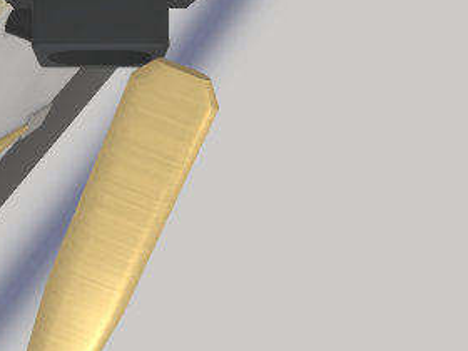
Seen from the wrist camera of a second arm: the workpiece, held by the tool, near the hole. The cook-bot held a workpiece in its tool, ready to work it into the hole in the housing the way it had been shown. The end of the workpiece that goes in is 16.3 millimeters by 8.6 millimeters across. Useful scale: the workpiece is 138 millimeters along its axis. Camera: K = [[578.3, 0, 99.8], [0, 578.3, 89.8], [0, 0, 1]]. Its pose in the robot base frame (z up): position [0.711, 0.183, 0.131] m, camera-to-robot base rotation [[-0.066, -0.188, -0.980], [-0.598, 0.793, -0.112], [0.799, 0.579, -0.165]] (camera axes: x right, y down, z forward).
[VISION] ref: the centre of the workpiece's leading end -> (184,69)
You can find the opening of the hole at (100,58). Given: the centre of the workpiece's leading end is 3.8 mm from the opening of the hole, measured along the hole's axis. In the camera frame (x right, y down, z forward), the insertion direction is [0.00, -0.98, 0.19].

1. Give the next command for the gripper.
Tilt the workpiece's tail end 22 degrees to the right and 27 degrees toward the viewer, pivoting on its leading end. Move the workpiece 14.9 mm to the left and 6.4 mm away from the viewer. Then guide it straight in.
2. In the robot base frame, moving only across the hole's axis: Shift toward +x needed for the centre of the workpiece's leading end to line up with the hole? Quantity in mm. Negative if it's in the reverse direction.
-6.4
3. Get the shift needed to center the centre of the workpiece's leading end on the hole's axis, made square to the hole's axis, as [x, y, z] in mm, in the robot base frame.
[-6.4, 8.9, -11.9]
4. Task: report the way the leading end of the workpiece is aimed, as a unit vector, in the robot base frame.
[0.42, -0.89, -0.19]
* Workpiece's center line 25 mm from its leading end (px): (130,192)
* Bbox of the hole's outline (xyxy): [47, 49, 152, 65]
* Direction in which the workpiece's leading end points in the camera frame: [0.35, -0.89, -0.29]
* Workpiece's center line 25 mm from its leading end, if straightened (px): (188,218)
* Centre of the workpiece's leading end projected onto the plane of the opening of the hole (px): (183,47)
